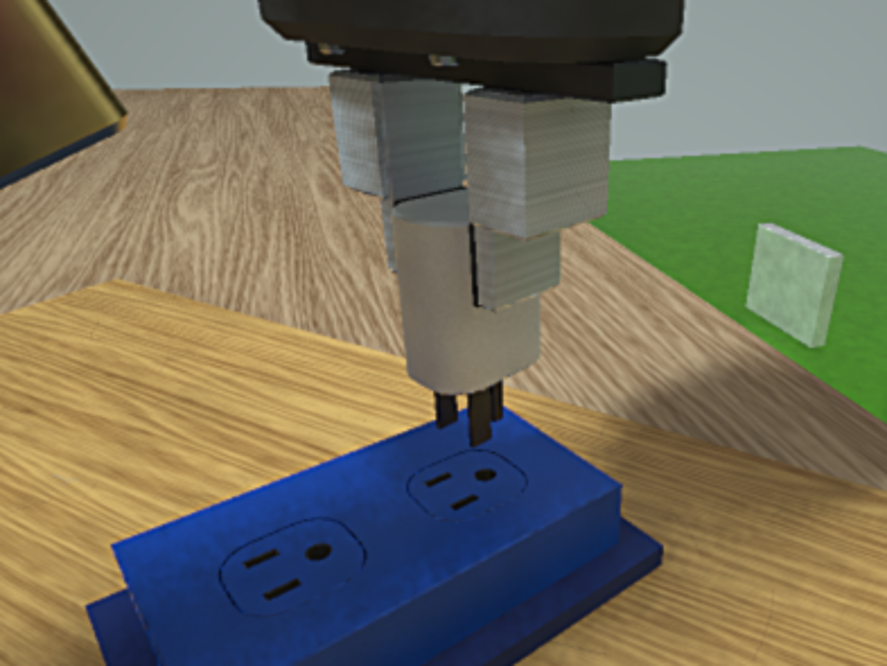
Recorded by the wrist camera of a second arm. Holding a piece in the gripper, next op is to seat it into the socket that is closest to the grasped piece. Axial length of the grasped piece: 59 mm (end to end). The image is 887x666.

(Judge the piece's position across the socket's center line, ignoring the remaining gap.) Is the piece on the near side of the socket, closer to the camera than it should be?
No
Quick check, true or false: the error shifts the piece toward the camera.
False
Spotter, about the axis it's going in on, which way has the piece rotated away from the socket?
Counterclockwise
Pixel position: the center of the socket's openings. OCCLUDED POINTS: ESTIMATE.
[467, 483]
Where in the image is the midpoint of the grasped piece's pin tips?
[478, 426]
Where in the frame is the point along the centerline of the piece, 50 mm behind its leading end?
[470, 241]
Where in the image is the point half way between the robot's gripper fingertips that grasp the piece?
[472, 280]
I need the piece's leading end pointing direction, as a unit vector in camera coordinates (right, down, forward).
[-0.03, 0.88, 0.48]
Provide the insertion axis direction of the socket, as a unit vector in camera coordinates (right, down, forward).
[-0.03, 0.88, 0.48]
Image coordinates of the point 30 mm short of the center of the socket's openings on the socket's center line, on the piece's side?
[461, 386]
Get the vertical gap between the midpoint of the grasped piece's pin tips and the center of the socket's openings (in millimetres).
17 mm
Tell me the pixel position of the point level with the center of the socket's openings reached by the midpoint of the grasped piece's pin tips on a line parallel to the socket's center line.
[481, 477]
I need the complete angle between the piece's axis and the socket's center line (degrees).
0°
